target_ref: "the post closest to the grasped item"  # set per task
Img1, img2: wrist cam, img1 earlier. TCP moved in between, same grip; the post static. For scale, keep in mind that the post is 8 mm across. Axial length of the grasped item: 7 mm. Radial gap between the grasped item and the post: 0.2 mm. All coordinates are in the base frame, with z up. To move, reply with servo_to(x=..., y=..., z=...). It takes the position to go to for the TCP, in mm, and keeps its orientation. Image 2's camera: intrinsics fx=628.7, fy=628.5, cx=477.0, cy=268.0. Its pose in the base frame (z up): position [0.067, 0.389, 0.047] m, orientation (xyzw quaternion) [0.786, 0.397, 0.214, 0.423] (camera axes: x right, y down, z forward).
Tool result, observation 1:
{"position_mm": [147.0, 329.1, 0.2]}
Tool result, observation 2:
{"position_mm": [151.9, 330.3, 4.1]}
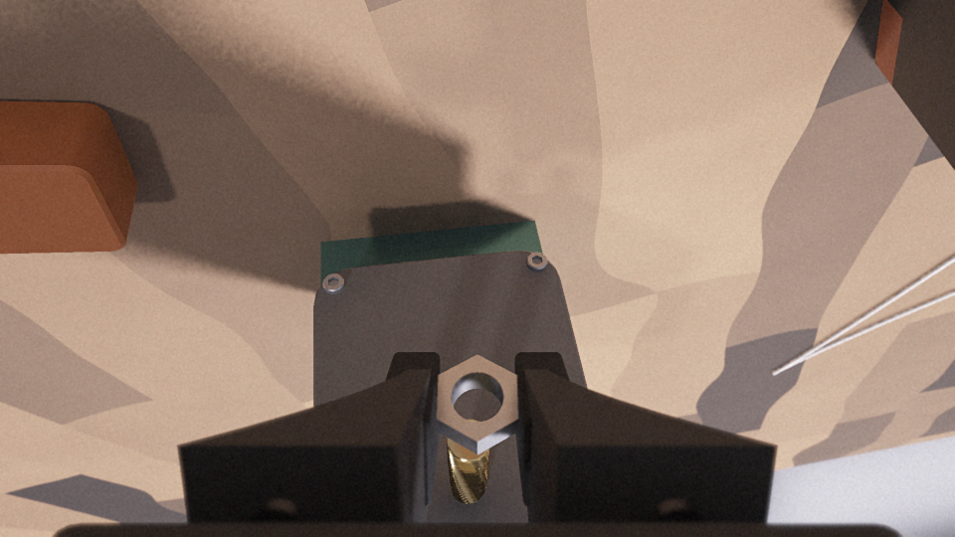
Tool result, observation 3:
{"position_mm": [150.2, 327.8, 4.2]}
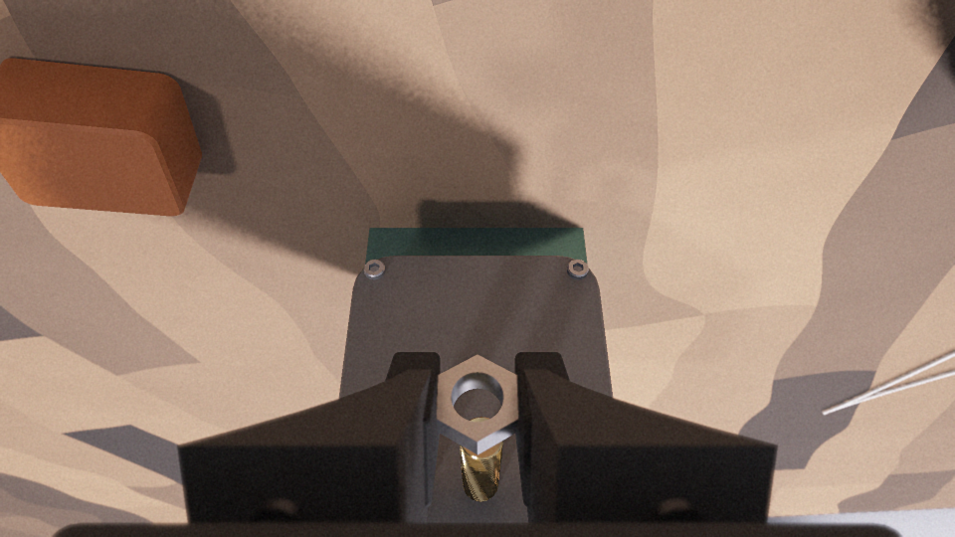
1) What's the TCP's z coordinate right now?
4.2
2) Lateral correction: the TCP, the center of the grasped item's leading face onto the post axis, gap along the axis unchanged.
servo_to(x=150.6, y=328.3, z=6.3)
